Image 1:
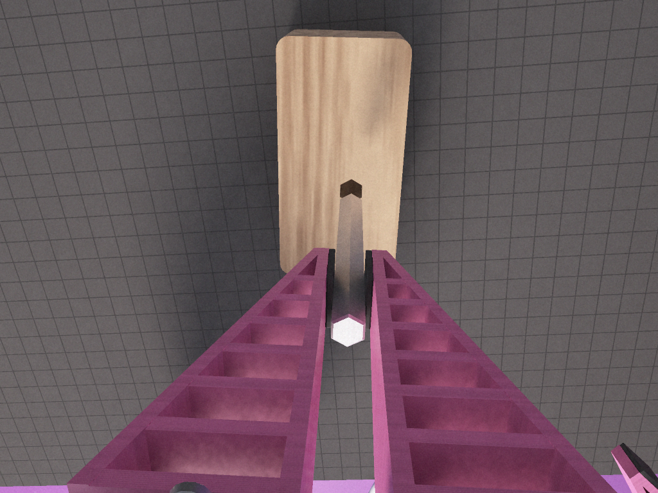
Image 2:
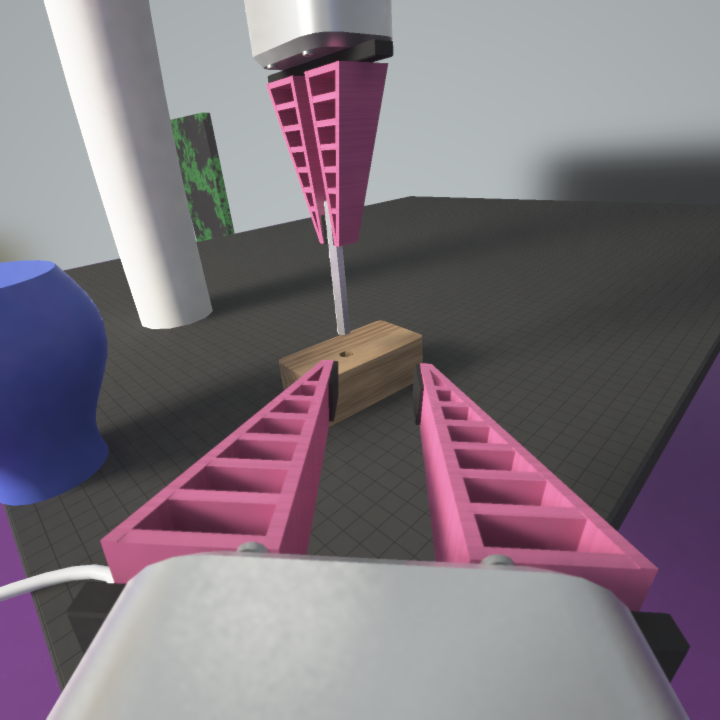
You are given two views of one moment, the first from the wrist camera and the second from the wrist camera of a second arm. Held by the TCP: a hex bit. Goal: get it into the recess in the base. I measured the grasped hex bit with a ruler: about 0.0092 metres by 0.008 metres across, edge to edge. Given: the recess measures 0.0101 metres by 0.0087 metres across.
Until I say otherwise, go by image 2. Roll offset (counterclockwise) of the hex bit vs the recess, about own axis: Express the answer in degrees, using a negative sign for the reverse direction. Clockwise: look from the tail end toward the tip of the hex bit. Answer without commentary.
0.0
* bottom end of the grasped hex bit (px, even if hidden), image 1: (350, 204)
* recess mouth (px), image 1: (351, 191)
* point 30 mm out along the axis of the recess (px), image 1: (350, 220)
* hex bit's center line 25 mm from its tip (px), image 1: (350, 231)
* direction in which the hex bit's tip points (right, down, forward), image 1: [0.04, -0.42, 0.90]
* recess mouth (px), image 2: (346, 354)
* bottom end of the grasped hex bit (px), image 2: (344, 333)
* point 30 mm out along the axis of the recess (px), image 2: (341, 312)
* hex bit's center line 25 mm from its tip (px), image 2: (340, 297)
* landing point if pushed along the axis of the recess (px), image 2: (346, 354)
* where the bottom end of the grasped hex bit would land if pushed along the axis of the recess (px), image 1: (351, 190)
